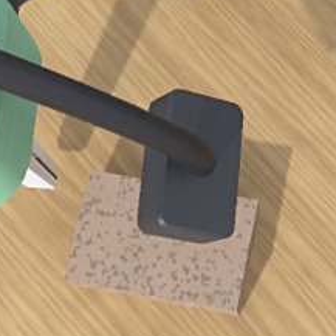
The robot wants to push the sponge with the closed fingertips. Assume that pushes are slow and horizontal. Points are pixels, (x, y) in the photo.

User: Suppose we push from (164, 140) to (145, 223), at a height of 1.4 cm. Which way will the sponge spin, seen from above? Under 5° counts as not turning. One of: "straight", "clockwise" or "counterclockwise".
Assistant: counterclockwise
